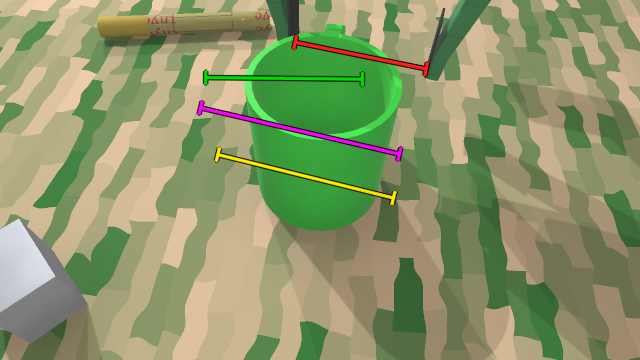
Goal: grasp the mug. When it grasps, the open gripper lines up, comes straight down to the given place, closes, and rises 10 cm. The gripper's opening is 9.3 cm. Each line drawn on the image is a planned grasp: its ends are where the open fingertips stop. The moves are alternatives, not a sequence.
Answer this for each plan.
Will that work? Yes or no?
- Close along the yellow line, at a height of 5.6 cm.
No
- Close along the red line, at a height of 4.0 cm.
No
